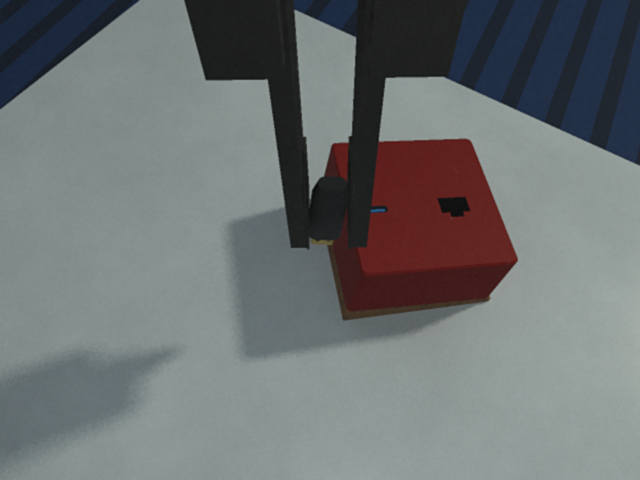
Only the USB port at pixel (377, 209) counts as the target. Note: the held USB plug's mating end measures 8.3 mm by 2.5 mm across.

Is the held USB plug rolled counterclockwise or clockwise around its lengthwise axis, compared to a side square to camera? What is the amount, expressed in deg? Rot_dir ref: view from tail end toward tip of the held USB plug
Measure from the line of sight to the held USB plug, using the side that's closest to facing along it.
Counterclockwise, 9.1 degrees

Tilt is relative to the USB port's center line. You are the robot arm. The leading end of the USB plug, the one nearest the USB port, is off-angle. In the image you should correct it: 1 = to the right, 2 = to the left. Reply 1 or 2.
2

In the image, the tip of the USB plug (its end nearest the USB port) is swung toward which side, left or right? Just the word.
right

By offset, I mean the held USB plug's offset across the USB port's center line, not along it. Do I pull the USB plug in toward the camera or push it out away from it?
Push it out away from the camera, 27.4 mm.

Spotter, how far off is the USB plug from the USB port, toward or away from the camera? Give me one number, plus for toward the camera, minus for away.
+27.4 mm

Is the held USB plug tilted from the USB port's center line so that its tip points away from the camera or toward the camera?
Away

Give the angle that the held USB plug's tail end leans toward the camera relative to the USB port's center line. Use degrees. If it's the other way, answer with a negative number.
7.8

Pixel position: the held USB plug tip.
x=322, y=241

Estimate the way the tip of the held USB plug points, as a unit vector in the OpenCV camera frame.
[-0.07, 0.44, 0.90]

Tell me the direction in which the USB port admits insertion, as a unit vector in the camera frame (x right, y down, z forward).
[-0.15, 0.54, 0.83]

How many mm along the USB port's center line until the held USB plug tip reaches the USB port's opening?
7.4 mm

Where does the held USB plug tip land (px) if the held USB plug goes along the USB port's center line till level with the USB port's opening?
x=319, y=252

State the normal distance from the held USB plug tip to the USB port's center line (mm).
31.3 mm
